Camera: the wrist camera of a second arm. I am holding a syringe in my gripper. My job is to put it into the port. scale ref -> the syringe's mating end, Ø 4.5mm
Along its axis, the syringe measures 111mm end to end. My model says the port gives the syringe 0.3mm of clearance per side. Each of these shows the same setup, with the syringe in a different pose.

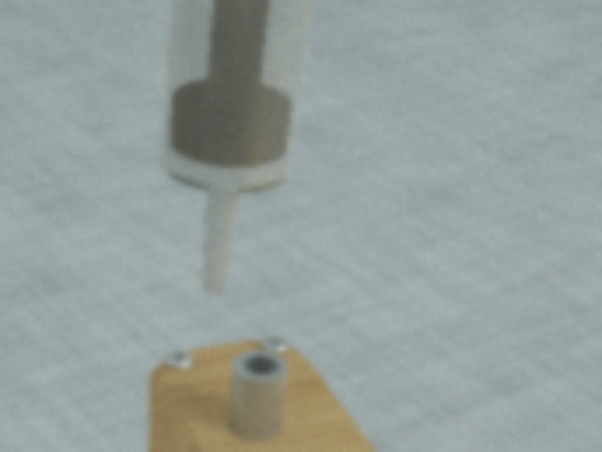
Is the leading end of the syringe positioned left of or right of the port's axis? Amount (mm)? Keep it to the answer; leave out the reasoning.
8 mm left
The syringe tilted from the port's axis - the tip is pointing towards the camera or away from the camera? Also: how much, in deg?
1° towards
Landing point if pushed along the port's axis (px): [209, 350]
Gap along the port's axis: 10 mm

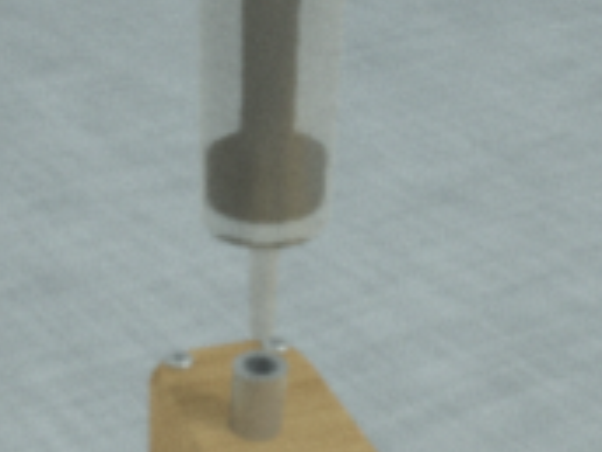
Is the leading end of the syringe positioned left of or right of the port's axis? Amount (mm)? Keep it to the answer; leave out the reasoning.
0 mm
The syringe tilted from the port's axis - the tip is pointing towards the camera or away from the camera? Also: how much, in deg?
2° away
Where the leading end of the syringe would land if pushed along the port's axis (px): [259, 359]
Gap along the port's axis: 5 mm
